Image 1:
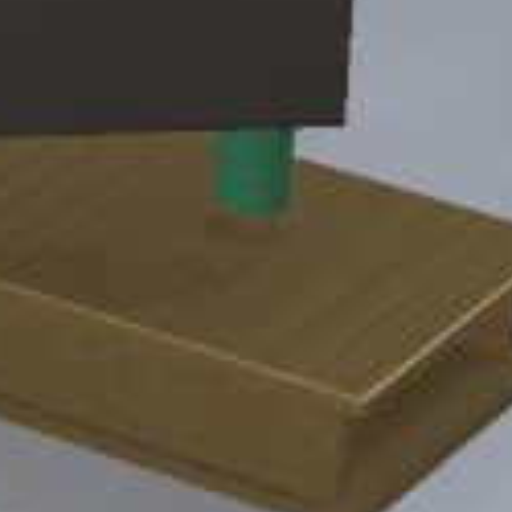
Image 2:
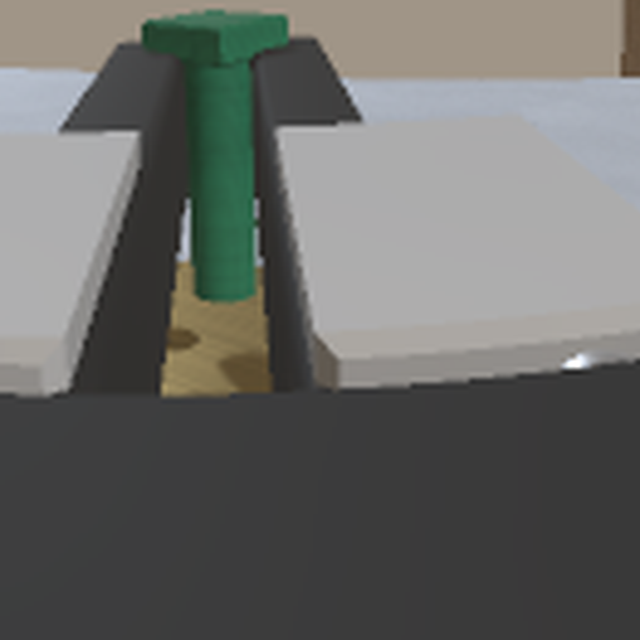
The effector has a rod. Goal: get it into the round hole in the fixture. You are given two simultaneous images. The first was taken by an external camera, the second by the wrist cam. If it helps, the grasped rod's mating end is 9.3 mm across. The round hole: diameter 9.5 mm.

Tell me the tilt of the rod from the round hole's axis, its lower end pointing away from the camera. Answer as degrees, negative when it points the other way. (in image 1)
-2.5
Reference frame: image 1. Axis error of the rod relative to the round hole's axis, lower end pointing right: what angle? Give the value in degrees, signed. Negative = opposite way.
0.5
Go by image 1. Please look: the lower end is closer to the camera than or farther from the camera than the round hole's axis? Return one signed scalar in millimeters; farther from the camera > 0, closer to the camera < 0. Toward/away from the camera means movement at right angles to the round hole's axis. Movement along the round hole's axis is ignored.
-8
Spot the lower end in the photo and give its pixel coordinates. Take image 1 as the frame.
[252, 199]
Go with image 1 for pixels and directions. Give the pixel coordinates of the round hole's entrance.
[240, 228]
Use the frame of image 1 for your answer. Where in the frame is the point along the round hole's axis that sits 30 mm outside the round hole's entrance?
[253, 5]
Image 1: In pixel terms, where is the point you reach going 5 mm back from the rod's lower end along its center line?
[254, 161]
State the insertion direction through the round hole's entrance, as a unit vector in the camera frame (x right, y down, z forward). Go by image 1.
[-0.03, 0.85, 0.52]
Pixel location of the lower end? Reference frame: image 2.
[225, 291]
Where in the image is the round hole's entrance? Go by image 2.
[167, 338]
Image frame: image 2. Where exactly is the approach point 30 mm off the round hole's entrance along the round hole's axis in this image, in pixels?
[166, 146]
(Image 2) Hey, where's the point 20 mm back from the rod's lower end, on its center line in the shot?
[220, 161]
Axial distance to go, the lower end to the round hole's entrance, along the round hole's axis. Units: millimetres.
8 mm
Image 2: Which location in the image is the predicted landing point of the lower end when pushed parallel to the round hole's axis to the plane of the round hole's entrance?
[224, 341]
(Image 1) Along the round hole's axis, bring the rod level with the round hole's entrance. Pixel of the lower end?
[248, 258]
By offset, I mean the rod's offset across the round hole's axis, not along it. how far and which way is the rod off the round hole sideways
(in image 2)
8 mm right
